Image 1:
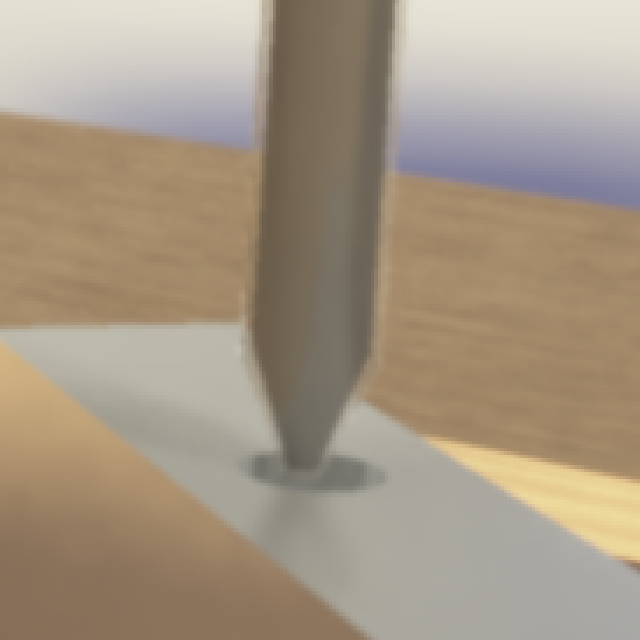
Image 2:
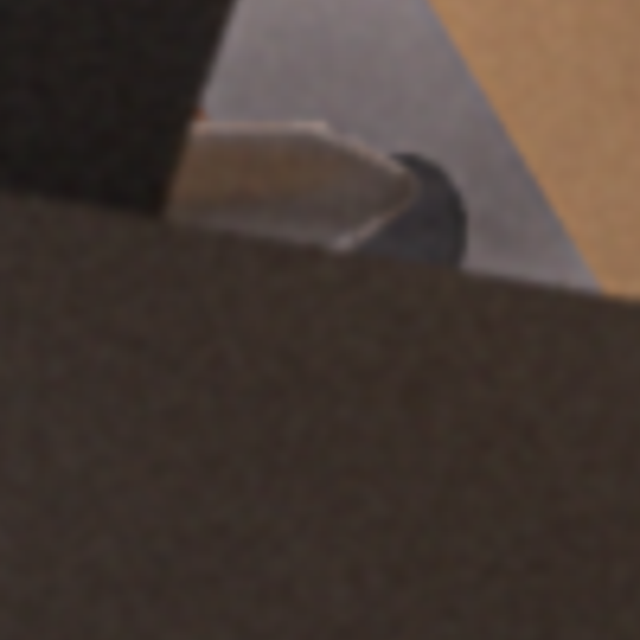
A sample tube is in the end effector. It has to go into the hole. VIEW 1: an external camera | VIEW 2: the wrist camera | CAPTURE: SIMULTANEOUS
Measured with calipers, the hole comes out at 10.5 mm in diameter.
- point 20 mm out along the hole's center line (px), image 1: (331, 197)
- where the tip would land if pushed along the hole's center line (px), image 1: (301, 479)
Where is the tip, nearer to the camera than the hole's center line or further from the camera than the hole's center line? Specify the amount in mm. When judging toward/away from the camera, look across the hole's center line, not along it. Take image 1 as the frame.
nearer, 2.6 mm
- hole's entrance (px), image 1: (312, 470)
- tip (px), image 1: (301, 477)
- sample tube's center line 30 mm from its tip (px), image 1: (330, 58)
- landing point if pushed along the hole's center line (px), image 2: (408, 187)
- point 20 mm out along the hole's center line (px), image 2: (186, 235)
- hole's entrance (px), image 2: (406, 226)
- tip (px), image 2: (406, 187)
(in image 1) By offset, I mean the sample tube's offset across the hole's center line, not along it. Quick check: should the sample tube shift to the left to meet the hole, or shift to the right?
It should shift to the right.
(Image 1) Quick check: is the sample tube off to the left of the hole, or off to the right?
It's off to the left.
